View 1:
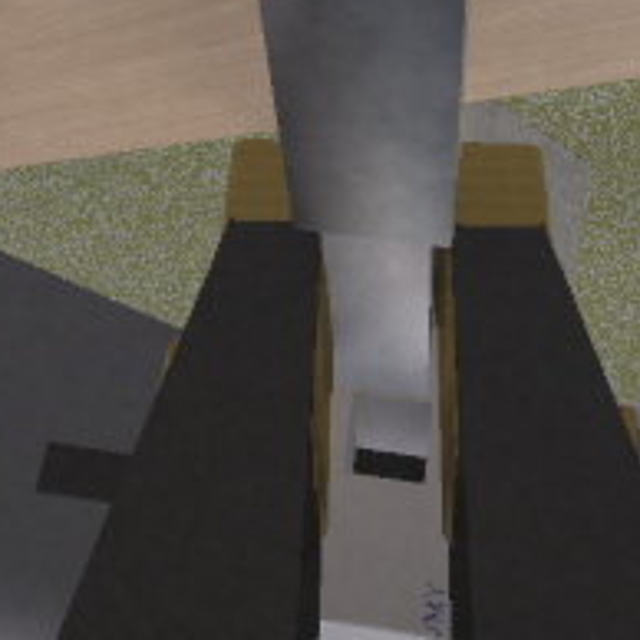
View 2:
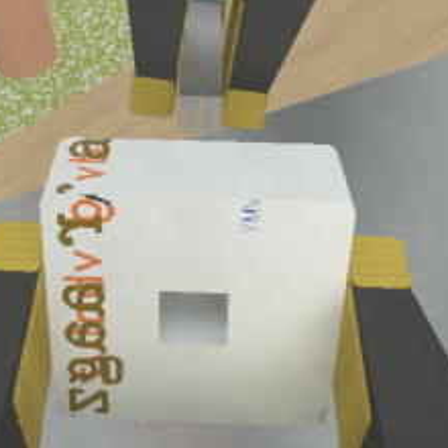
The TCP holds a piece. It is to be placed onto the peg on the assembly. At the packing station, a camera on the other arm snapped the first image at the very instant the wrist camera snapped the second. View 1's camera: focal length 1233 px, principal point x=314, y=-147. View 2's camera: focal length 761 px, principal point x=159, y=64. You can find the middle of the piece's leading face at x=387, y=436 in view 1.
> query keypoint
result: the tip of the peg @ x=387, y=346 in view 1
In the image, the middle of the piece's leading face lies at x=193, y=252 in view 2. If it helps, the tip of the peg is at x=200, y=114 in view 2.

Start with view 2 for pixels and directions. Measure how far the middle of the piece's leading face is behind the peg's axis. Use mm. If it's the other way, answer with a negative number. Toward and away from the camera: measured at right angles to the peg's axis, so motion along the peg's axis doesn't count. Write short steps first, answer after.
View 2: leading end at x=193, y=252, peg at x=200, y=114
View 1: leading end at x=387, y=436, peg at x=387, y=346
Let g be the gap along the axis, d the offset away from view 2's camera, and s the offset to the right in view 2
s ≈ -0.7 mm
In view 2 it looks 22.4 mm out along the axis: 0.6 g + 0.8 d = 22.4
In view 1 it looks 10.4 mm out along the axis: 0.35 g - 0.92 d + 0.16 s = 10.4
Solving: g = 34.9 mm, d = 1.8 mm
Answer: 1.8
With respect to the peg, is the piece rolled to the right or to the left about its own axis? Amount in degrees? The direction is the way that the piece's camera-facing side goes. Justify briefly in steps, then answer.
Across its leading end, its midline runs from x=64, y=247 to x=324, y=256
Matched to the peg, that would run from x=64, y=247 to x=324, y=257
So it's rolled about 0°
Answer: 0 degrees
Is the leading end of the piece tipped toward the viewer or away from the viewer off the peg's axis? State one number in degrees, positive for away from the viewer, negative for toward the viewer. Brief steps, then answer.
If it were straight, the piece would be seen about 47° from end-on
It's seen about 39° from end-on
Its rear end leans 47 - 39 = 8° toward the viewer, so its leading end points away from the viewer
Answer: 8
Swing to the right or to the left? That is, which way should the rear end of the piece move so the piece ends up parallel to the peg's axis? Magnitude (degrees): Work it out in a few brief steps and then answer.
Leading end at x=193, y=252
10 mm back along its center line: x=193, y=295
If it were straight, that would be at x=192, y=302
The difference has a component of 0.6 px to the right
At about 6.63 px/mm, that's 0.6 / 6.63 = 0.1 mm
Its rear end leans asin(0.1 / 10) = 1° that way, so its leading end points to the left
Answer: Left, 1 degree
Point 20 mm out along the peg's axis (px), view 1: x=390, y=413
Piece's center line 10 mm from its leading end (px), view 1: x=388, y=473
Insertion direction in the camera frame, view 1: [-0.06, -0.67, -0.74]
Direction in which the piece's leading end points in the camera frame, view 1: [-0.04, -0.77, -0.63]
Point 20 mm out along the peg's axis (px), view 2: x=199, y=182
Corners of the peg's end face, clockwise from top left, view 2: x=178, y=95, x=223, y=97, x=221, y=132, x=177, y=131
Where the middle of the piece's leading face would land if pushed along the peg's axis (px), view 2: x=196, y=121
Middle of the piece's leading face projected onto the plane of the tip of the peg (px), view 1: x=383, y=326
